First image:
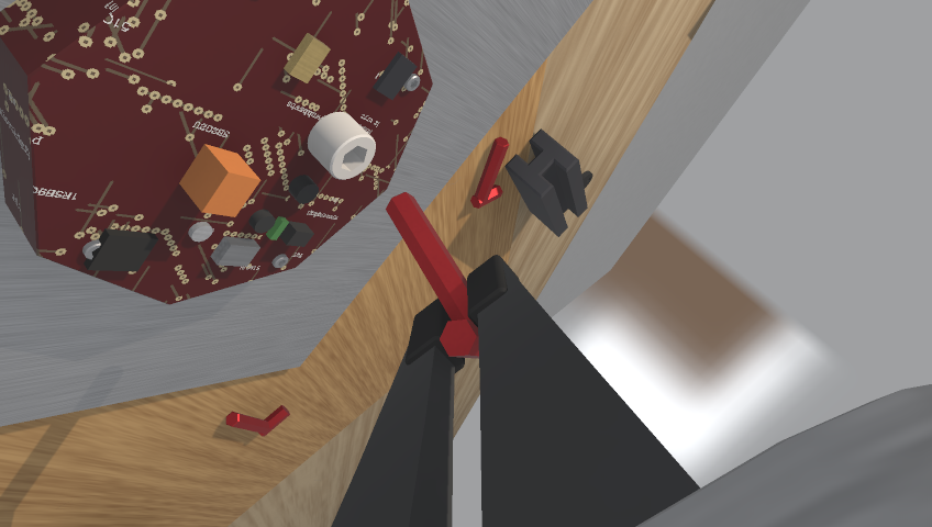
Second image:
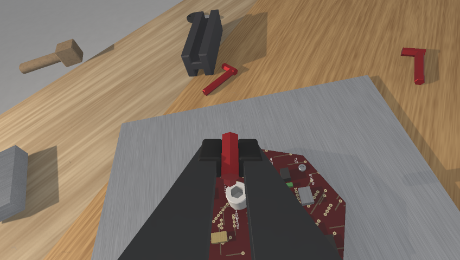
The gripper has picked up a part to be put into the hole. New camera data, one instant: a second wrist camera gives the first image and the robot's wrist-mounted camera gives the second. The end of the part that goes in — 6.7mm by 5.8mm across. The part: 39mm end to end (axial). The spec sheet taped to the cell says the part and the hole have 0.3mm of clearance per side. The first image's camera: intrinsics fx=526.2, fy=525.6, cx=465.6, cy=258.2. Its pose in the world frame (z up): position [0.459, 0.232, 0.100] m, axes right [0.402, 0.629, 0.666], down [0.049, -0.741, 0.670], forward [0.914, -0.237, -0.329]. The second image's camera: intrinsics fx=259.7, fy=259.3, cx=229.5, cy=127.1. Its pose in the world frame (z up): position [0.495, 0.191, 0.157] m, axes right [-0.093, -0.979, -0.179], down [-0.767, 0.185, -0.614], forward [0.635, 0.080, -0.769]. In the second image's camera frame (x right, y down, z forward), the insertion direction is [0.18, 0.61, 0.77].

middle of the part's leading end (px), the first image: [398, 201]
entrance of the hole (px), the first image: [354, 158]
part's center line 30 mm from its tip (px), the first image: [469, 316]
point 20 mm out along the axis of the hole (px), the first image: [410, 215]
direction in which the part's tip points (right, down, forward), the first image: [-0.50, -0.77, 0.39]
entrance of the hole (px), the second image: [236, 191]
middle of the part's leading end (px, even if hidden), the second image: [230, 180]
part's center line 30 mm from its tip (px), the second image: [230, 151]
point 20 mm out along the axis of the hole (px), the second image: [230, 174]
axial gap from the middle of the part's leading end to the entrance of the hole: 17 mm
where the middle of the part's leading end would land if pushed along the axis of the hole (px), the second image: [235, 195]
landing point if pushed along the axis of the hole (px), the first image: [352, 154]

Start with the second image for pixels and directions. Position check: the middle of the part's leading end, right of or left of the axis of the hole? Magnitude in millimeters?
left, 1 mm

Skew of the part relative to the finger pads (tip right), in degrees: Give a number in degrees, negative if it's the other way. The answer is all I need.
0

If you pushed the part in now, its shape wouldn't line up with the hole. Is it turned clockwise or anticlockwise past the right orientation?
It's turned clockwise past it.

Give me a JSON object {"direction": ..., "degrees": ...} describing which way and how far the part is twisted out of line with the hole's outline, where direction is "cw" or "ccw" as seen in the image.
{"direction": "cw", "degrees": 6}

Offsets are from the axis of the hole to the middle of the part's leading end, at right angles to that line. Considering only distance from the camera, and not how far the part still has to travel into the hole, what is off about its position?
It is too close to the camera

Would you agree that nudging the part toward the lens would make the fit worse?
Yes

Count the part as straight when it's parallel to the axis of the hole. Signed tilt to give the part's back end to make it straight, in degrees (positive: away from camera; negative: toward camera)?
+9°

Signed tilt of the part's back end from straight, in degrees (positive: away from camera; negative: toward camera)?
-9°
